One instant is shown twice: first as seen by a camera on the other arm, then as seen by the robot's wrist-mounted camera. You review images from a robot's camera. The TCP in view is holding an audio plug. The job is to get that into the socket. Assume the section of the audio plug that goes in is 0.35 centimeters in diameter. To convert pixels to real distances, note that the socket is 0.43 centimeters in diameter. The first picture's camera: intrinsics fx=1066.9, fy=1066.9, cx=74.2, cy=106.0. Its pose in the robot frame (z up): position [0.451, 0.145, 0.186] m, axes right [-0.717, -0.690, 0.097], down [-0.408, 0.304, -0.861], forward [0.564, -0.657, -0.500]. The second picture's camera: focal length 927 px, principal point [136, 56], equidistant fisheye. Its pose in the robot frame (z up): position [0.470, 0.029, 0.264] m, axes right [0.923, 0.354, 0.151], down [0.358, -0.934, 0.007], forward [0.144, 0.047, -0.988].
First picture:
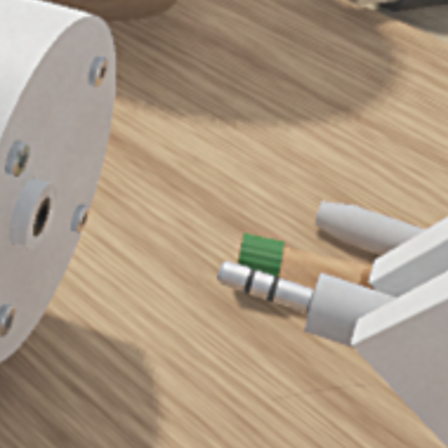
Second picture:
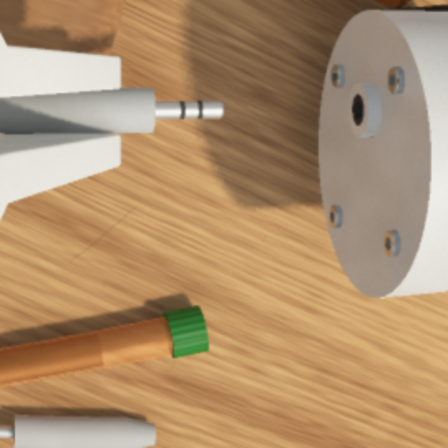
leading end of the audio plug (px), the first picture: [219, 271]
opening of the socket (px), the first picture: [41, 216]
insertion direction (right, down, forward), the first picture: [-0.92, -0.27, 0.29]
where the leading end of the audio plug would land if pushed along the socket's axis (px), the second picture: [360, 107]
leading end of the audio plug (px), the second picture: [222, 109]
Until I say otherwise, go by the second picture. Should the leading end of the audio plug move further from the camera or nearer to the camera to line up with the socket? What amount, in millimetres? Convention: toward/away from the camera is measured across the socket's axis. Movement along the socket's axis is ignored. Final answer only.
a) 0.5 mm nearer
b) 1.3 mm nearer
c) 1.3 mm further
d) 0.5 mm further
c
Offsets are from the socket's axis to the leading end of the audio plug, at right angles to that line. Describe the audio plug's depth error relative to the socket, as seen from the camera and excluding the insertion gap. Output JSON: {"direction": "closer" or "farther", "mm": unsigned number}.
{"direction": "closer", "mm": 1.3}
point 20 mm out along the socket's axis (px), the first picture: [161, 256]
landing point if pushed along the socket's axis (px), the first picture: [40, 212]
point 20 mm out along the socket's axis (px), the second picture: [265, 111]
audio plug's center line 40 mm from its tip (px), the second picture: [16, 111]
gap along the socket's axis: 29.1 mm
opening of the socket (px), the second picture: [358, 109]
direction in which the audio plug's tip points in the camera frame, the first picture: [-0.92, -0.27, 0.29]
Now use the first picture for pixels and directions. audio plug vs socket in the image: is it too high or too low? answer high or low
high
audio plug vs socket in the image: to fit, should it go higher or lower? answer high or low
low
